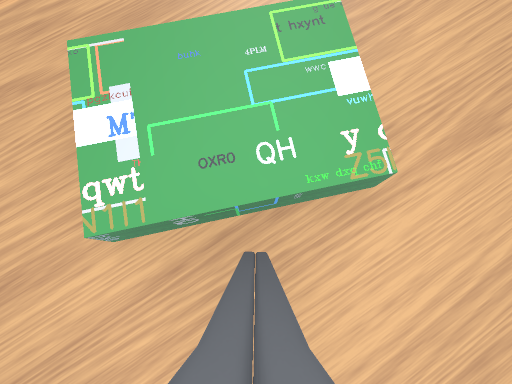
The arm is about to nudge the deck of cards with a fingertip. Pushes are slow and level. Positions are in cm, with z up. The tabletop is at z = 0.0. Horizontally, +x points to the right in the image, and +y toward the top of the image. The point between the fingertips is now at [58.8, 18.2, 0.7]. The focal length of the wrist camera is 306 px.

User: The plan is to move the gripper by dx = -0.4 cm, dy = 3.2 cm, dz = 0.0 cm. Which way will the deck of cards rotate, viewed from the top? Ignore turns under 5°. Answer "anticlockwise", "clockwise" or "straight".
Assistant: straight

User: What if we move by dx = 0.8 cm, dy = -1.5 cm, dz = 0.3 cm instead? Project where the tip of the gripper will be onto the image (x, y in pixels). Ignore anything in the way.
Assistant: [282, 318]
